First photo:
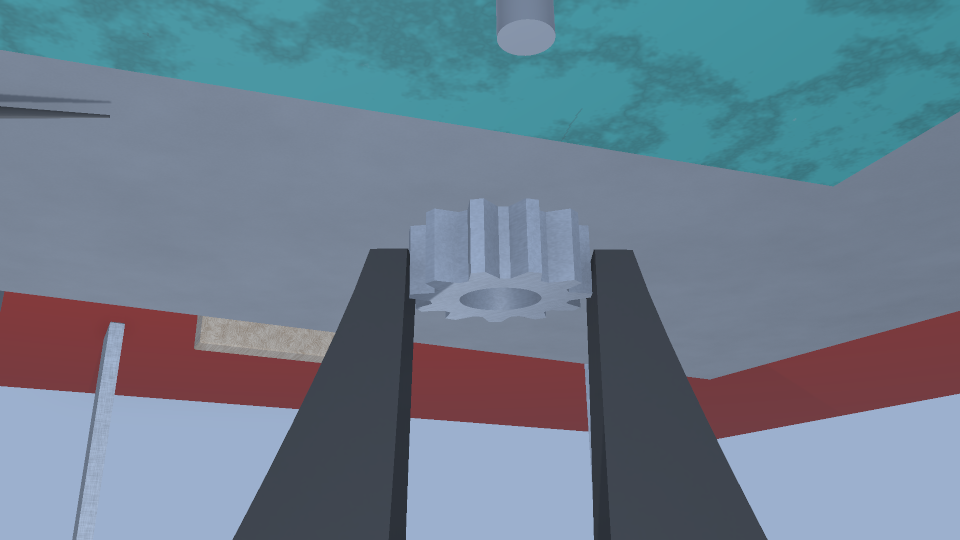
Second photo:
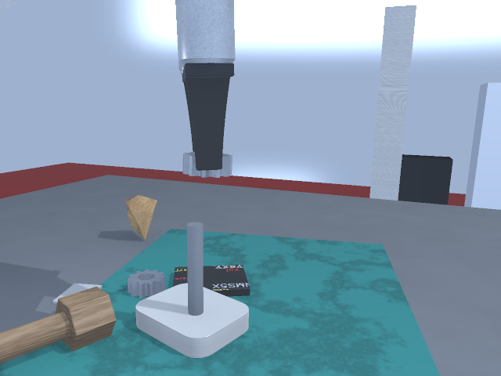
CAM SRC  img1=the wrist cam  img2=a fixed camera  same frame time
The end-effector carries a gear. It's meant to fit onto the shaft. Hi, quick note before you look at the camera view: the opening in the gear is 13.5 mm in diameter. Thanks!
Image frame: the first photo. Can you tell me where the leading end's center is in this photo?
(498, 232)
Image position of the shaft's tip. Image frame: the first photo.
(526, 38)
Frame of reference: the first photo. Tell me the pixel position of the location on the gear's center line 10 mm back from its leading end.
(500, 289)
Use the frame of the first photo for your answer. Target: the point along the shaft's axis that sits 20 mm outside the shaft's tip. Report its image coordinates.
(530, 138)
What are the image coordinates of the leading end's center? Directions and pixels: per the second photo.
(207, 173)
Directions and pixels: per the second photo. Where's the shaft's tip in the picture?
(194, 224)
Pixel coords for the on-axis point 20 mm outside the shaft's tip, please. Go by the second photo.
(194, 193)
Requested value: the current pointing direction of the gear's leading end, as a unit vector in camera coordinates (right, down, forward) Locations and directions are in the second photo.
[-0.06, 0.98, 0.20]
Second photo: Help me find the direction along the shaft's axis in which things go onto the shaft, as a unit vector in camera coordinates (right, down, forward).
[-0.02, 0.98, 0.21]
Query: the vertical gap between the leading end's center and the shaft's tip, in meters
0.0336
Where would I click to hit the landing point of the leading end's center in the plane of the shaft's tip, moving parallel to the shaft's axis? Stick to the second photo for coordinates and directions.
(207, 226)
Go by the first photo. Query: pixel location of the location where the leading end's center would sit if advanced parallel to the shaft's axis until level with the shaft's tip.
(494, 64)
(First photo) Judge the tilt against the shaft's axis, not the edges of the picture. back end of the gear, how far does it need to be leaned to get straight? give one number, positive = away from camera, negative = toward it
-2.3°
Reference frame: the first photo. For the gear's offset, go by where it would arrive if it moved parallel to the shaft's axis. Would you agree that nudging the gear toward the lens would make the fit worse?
No
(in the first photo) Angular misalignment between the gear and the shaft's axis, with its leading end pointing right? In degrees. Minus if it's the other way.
0.0
